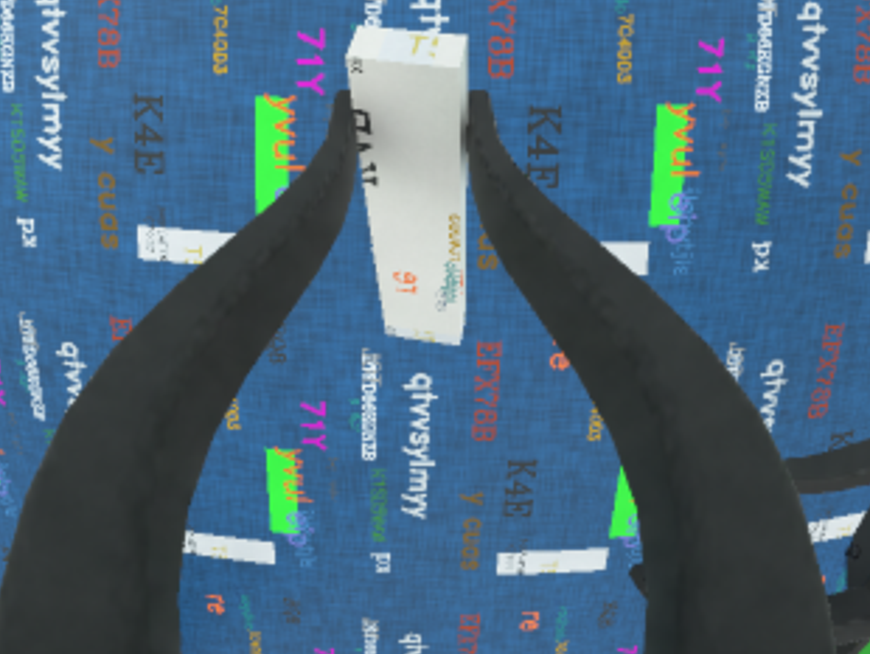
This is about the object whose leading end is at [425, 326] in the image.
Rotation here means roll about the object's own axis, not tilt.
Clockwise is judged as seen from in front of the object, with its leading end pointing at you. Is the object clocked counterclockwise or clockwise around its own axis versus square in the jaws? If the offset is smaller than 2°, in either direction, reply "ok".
Counterclockwise

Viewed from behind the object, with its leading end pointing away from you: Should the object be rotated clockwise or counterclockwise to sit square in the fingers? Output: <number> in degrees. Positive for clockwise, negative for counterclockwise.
-12

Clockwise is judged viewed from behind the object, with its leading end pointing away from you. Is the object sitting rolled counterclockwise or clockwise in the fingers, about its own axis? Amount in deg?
12° clockwise
